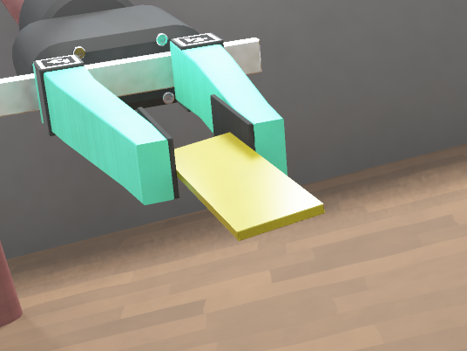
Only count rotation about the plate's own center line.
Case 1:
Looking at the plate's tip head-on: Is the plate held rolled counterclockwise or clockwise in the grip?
Counterclockwise

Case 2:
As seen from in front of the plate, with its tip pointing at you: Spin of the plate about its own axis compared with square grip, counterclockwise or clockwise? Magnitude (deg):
7° counterclockwise

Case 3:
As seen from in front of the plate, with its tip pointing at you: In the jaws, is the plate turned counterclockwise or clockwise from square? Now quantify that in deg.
7° counterclockwise

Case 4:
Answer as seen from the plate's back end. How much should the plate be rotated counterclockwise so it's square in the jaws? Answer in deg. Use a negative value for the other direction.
7
